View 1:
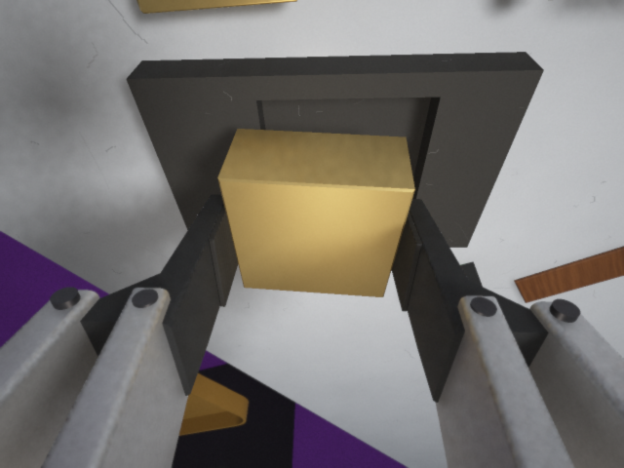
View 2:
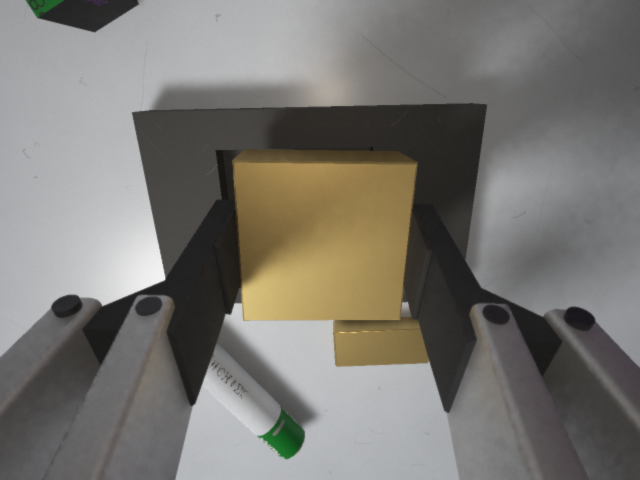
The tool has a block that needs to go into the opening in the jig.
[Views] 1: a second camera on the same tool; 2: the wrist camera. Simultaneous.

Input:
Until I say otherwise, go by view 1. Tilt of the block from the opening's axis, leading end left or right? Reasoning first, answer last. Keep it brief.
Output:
Leading end at [319, 194]
20 mm back along its center line: [314, 238]
If it were straight, that would be at [318, 237]
The difference has a component of 3.9 px left
At about 3.28 px/mm, that's 3.9 / 3.28 = 1.2 mm
Its rear end leans asin(1.2 / 20) = 3° that way, so its leading end points right
So: right
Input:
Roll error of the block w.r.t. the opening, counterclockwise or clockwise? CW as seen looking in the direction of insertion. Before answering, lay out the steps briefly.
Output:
Across its leading end, its midline runs from [249, 190] to [389, 199]
Matched to the opening, that would run from [250, 192] to [389, 196]
So it's rolled about 2° clockwise
So: clockwise
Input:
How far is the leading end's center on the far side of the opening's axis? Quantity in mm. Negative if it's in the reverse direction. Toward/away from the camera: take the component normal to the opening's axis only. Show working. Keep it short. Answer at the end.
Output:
View 1: leading end at [319, 194], opening at [344, 173]
View 2: leading end at [320, 222], opening at [297, 223]
Let g be the gap along the axis, d the offset away from view 1's camera, and s the offset to the right in view 1
s ≈ -9.0 mm
In view 1 it looks 6.6 mm out along the axis: 0.61 g + 0.79 d + 0.05 s = 6.6
In view 2 it looks -2.2 mm out along the axis: 0.34 g - 0.9 d + 0.27 s = -2.2
Solving: g = 8.0 mm, d = 2.8 mm
So: 2.8
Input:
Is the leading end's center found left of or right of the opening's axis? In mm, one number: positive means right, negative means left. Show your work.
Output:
Leading end at [319, 194], opening at [344, 173]
Gap along the axis ≈ 7.9 mm
Pushed straight in, it lands at [319, 180]
Its miss has a component of 25.4 px left
Scale that way ≈ 2.83 px/mm
Offset = 25.4 / 2.83 = 9.0 mm
So: -9.0
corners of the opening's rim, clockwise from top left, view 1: [256, 100], [440, 96], [409, 226], [275, 227]
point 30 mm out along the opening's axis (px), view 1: [348, 235]
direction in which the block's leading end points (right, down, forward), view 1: [0.08, -0.74, 0.67]
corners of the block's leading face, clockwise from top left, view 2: [247, 150], [395, 152], [383, 283], [254, 283]
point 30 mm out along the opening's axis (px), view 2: [289, 257]
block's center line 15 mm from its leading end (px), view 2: [322, 237]
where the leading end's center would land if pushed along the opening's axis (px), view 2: [321, 214]
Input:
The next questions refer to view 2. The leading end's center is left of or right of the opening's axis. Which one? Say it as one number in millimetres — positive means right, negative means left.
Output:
8.2
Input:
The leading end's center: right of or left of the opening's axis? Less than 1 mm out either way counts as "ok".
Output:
right
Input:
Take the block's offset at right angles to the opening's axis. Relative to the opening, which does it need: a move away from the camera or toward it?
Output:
away
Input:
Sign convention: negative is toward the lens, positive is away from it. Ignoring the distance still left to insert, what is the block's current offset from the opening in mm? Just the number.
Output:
-4.5
